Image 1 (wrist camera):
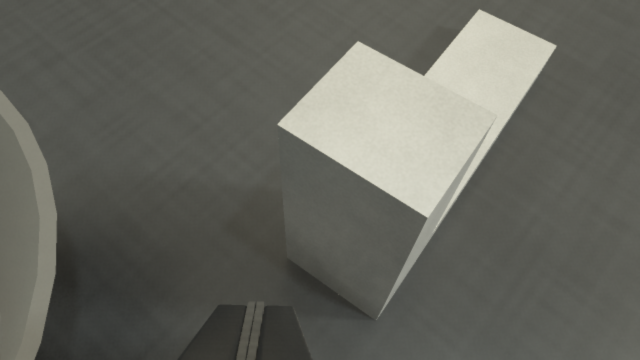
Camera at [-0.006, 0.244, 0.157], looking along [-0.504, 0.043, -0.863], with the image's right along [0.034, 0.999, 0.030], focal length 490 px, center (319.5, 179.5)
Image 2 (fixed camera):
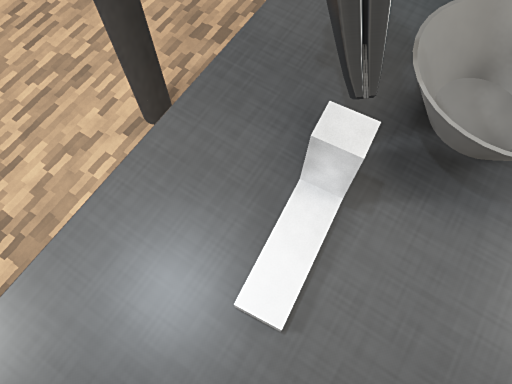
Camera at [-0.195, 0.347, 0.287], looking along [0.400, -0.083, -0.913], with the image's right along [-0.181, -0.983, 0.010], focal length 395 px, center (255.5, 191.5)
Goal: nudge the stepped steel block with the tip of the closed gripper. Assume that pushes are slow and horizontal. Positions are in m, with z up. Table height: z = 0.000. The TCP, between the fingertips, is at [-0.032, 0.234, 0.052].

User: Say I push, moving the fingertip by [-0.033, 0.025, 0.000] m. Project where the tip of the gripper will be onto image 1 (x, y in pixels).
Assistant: [364, 188]

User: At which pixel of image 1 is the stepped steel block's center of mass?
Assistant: [407, 163]

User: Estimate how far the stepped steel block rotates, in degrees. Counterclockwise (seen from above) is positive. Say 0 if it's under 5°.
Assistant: 0
